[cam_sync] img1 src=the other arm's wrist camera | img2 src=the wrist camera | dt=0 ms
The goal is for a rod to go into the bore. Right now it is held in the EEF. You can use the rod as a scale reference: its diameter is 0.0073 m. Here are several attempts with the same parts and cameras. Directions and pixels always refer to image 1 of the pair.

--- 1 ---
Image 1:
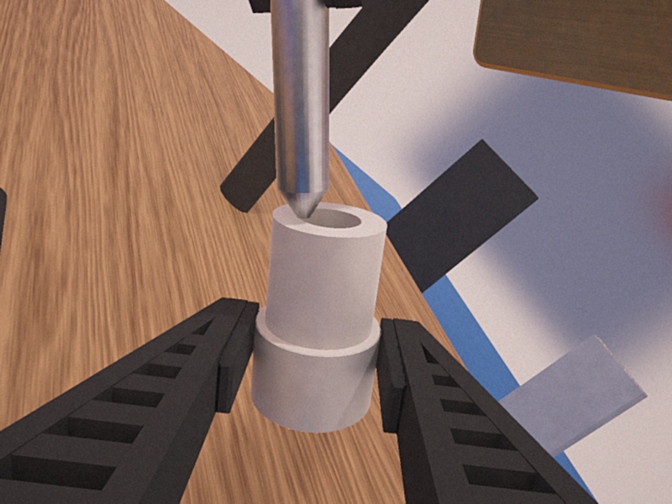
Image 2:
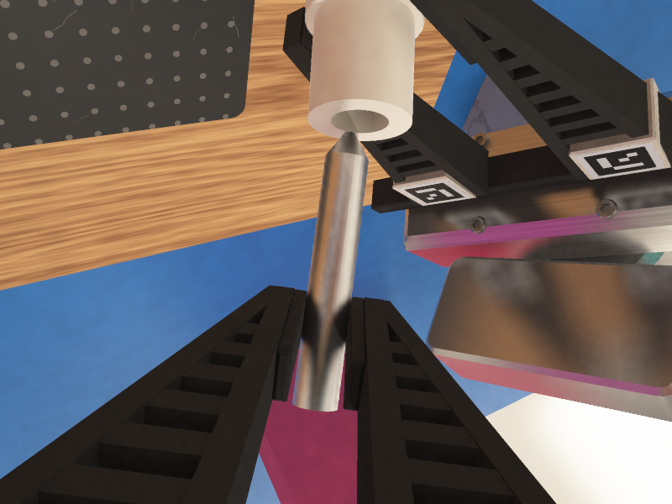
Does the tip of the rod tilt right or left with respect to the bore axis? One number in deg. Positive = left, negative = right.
-6.0
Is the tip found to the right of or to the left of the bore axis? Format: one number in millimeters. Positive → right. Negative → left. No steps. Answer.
-3.8
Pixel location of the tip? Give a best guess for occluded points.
(303, 216)
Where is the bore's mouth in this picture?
(329, 218)

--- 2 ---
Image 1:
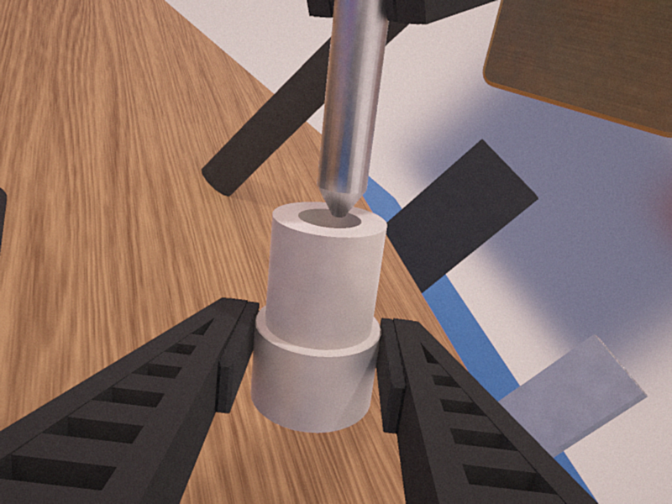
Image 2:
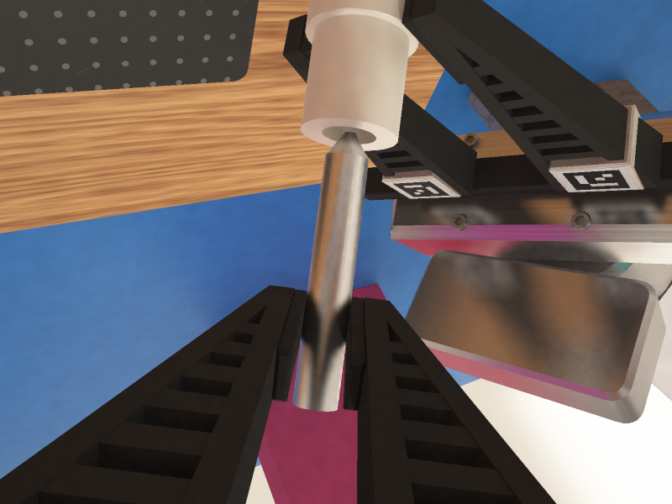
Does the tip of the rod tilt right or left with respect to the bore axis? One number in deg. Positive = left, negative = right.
0.0
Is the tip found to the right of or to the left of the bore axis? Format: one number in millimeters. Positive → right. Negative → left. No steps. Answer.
1.2
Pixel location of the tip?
(338, 215)
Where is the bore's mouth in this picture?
(329, 218)

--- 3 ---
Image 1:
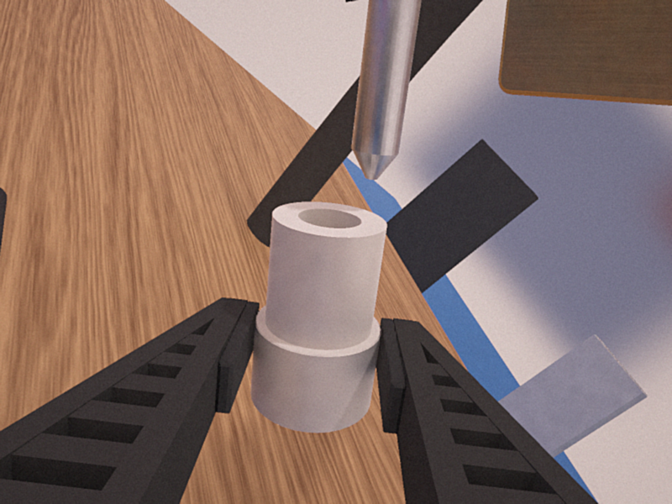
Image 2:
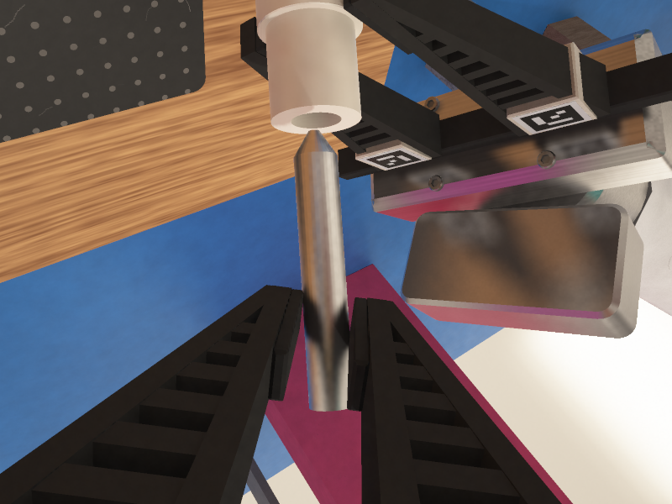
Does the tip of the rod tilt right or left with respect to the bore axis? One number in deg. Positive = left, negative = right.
0.0
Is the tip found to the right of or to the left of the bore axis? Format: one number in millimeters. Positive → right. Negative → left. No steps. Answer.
5.5
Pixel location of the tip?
(371, 178)
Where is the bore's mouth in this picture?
(329, 218)

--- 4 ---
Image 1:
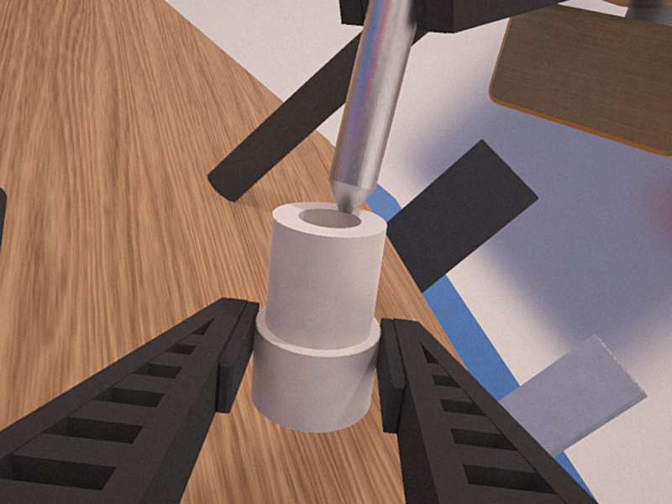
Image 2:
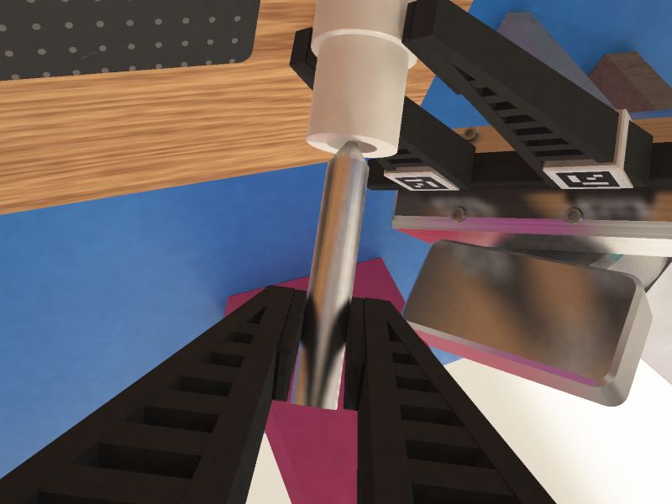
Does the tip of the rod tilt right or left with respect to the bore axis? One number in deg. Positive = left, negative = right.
7.0
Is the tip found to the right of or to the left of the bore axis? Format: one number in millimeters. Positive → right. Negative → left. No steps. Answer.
2.1
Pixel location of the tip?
(344, 212)
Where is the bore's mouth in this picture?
(329, 218)

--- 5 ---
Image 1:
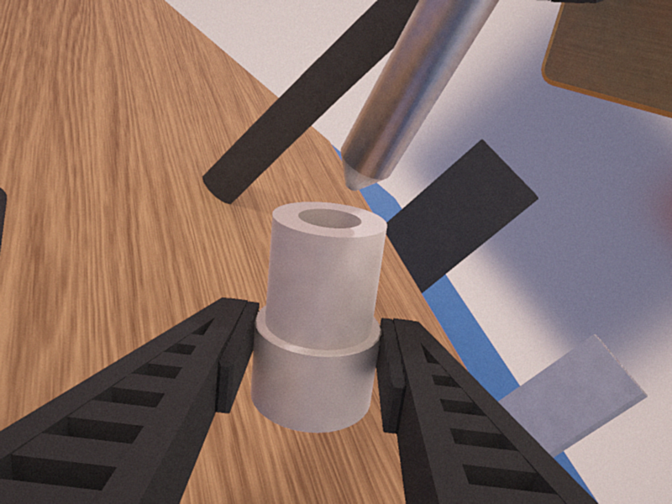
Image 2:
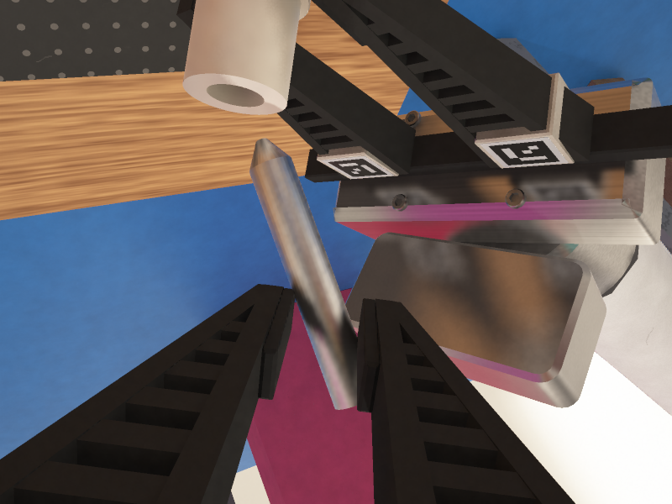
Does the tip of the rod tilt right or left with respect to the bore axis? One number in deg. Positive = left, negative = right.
19.5
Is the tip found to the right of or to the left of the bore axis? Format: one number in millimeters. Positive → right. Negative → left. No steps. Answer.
2.5
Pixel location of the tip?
(351, 186)
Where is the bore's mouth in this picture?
(329, 218)
